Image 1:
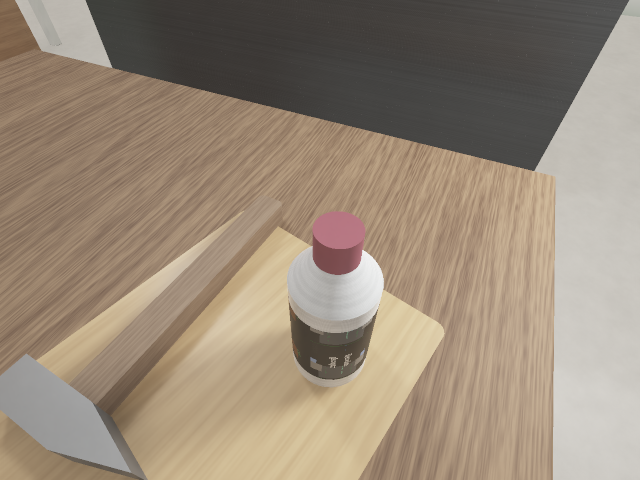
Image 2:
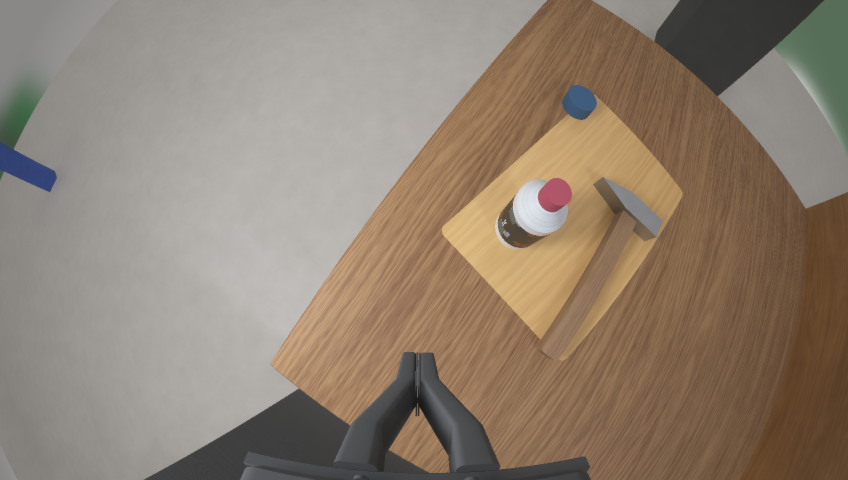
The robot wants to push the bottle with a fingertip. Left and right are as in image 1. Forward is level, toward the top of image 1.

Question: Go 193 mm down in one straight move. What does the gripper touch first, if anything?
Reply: Nothing
